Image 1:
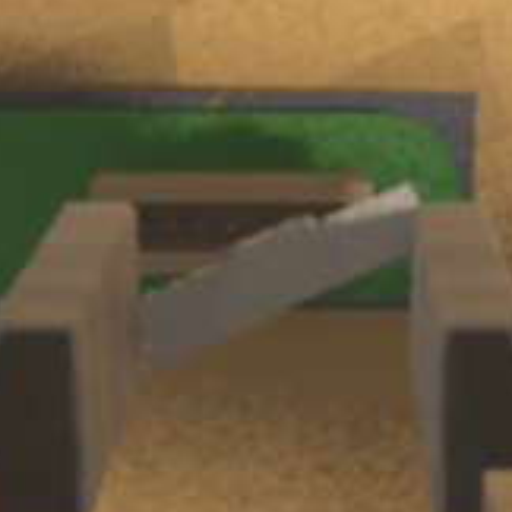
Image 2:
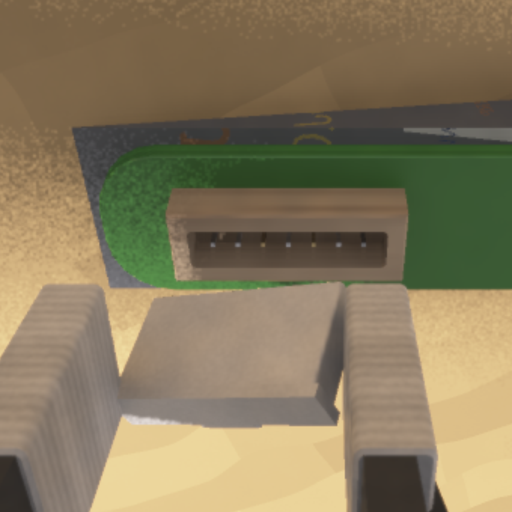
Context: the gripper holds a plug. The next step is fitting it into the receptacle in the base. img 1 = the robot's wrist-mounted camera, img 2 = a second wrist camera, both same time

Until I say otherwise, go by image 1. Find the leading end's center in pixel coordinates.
(257, 275)
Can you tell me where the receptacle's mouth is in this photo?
(230, 228)
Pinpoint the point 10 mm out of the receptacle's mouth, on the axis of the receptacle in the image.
(224, 243)
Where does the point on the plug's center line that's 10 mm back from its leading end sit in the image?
(272, 273)
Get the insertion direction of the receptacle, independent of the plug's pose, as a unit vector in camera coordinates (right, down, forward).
[0.00, -0.13, 0.99]
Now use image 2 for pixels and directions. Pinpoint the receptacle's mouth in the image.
(288, 250)
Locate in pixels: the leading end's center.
(252, 303)
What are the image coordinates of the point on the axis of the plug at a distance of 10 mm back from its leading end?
(232, 359)
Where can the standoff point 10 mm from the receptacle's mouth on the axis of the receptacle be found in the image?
(286, 287)
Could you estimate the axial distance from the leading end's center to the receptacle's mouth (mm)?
17.1
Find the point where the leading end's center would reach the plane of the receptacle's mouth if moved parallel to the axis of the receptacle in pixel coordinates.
(258, 236)
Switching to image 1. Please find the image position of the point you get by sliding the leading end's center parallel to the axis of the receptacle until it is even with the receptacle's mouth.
(265, 246)
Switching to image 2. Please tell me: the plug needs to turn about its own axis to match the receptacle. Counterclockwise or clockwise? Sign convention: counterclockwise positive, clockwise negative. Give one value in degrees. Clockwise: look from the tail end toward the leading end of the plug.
-22
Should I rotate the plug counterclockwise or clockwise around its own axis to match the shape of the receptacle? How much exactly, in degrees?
22 deg clockwise
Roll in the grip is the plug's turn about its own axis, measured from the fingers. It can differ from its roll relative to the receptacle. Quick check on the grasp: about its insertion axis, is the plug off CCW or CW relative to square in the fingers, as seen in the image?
CCW
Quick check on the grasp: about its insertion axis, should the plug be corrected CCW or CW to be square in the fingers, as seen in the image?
CW
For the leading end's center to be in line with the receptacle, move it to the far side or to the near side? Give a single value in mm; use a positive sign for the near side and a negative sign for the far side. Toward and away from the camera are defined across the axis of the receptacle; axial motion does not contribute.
-2.1
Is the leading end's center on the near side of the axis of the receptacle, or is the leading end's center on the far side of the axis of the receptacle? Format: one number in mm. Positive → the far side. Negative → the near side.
-2.1
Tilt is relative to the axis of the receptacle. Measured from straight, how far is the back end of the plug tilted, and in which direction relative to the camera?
16°, away from the camera
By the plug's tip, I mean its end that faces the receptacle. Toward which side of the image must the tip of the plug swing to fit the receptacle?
Left
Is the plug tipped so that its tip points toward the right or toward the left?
Its tip points toward the right.
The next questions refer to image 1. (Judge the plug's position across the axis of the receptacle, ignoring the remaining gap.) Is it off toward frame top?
No
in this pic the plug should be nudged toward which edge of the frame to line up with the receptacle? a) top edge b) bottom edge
a
